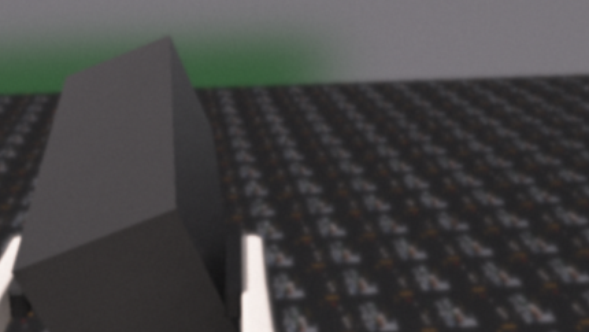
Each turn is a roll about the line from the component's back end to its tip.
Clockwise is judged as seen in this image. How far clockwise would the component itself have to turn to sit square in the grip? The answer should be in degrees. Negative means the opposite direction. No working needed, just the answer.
21.4
